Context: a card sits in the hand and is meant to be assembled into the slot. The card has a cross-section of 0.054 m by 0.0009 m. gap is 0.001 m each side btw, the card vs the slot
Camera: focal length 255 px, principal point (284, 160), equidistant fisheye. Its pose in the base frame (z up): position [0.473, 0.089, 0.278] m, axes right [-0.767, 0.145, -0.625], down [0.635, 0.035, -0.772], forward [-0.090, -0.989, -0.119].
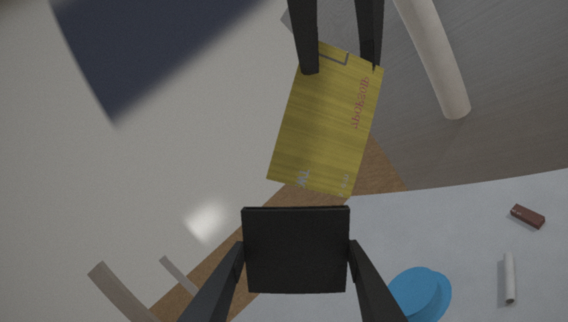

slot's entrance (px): (295, 208)
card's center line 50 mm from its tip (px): (333, 107)
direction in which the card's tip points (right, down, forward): [-0.27, 0.96, 0.08]
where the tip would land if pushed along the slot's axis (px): (310, 203)
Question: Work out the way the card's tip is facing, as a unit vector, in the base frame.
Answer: [0.81, -0.08, -0.58]
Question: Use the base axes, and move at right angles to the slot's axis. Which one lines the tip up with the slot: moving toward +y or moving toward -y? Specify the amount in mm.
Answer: +y, 7.4 mm
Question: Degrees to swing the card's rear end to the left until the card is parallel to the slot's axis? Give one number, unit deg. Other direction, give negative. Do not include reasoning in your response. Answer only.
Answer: 17.6
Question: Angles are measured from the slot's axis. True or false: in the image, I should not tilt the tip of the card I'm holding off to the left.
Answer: True
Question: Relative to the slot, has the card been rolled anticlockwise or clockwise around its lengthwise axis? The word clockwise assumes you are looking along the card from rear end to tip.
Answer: anticlockwise
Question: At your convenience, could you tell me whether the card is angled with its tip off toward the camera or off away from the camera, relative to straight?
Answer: Toward
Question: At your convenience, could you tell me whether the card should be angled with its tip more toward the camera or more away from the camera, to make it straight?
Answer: Away
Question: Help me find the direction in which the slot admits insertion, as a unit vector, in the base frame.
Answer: [0.59, -0.07, -0.80]
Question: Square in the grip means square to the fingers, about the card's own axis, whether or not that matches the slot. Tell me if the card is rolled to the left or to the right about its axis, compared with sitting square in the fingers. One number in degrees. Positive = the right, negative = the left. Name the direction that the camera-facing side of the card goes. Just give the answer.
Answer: -15.4
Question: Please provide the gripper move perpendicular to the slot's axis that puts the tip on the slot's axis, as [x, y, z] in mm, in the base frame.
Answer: [8.7, 7.4, 5.9]
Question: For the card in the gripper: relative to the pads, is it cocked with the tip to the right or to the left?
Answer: left
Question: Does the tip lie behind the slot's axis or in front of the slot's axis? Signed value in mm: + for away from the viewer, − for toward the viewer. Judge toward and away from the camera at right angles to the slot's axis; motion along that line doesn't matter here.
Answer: 9.5
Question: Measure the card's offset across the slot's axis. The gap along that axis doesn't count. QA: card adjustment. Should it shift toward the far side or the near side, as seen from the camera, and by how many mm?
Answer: Near side, 9.5 mm
